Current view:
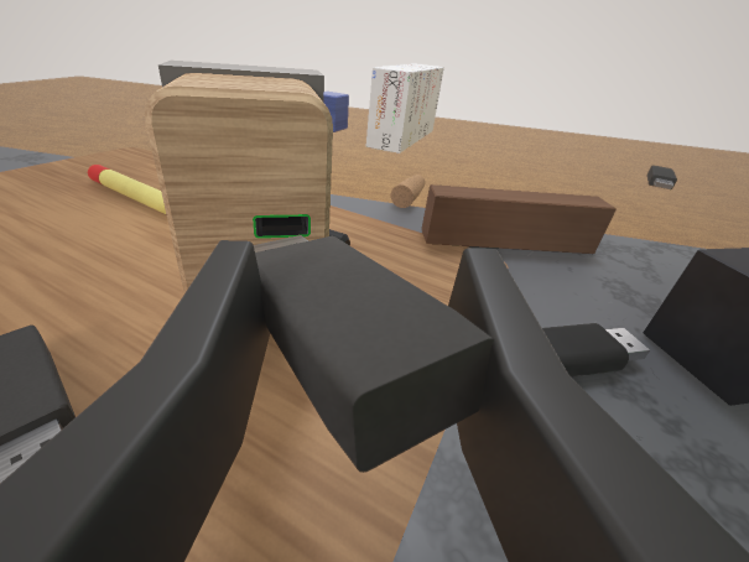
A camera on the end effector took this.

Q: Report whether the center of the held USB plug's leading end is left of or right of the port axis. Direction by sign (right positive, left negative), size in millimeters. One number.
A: -2
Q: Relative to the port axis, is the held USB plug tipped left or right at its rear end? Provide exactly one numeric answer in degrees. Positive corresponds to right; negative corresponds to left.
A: +16
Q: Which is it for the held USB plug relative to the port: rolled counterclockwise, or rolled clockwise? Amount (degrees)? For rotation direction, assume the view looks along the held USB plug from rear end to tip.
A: 4° counterclockwise
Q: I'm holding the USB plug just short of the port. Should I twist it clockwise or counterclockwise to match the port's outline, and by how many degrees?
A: Clockwise, 4 degrees.
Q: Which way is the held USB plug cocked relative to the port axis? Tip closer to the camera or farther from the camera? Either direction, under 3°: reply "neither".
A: Farther
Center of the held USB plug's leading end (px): (276, 250)
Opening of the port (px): (282, 226)
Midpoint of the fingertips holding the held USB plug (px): (356, 294)
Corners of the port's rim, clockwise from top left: (255, 217), (308, 216), (308, 234), (256, 236)
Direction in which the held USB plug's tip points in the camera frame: [-0.48, -0.33, 0.81]
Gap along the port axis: 12 mm
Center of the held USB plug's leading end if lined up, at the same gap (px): (285, 251)
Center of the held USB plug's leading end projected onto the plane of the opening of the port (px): (274, 224)
